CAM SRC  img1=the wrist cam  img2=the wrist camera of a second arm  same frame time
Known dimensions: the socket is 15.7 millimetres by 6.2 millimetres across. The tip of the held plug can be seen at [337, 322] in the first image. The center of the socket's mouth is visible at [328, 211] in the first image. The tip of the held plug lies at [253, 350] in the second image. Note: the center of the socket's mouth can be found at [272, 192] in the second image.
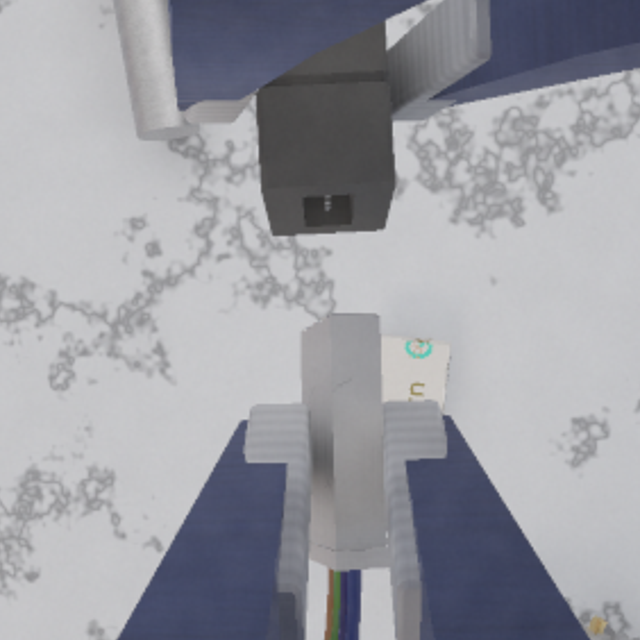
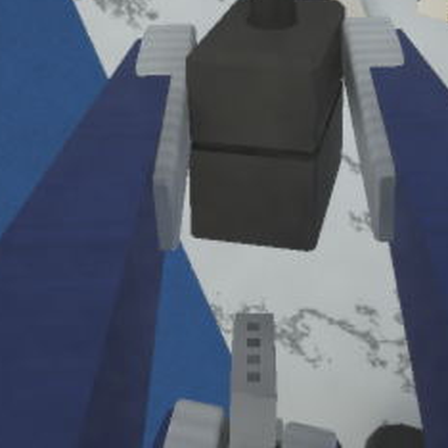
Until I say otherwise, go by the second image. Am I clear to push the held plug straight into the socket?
No. Tilt the held plug's back end 2° right, pivoting on its tip. Roll it 14° counterclockwise, as seen from its back end. Shift the held plug 2.6 mm right and 11.4 mm away from the camera. Then push it straight in.
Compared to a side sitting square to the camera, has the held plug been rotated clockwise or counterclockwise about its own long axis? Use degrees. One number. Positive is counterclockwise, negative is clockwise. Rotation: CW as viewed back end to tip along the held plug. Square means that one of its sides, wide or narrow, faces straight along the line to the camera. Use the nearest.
-2
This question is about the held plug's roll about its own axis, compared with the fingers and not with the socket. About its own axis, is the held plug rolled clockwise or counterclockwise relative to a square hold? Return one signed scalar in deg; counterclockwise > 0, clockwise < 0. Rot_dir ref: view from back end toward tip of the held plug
-15
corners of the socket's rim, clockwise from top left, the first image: [302, 197], [354, 194], [351, 224], [305, 227]
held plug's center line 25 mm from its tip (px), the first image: [343, 544]
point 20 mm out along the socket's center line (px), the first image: [338, 369]
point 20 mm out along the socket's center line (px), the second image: [273, 320]
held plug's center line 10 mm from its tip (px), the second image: [251, 415]
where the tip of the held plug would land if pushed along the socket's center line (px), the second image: [252, 241]
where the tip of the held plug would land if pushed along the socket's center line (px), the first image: [329, 186]
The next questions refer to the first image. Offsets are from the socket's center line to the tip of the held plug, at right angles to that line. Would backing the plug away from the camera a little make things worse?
No
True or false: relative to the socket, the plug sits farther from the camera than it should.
False
